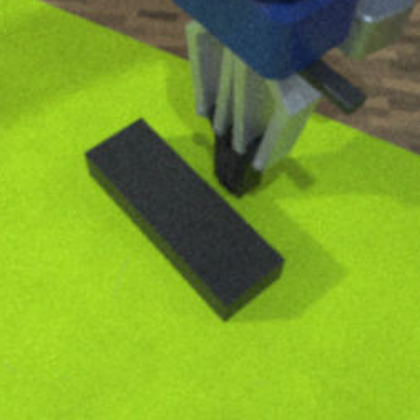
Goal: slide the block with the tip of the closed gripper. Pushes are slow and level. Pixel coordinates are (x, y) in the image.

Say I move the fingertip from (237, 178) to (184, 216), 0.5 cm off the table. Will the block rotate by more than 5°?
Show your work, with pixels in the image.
In the image, it goes mostly left.
The center of mass is at (180, 214). Projected to the push's height, it's at (180, 219).
The push's line passes through the center of mass.
Pushing left, through the center of mass, slides it with almost no turn.
Answer: No.
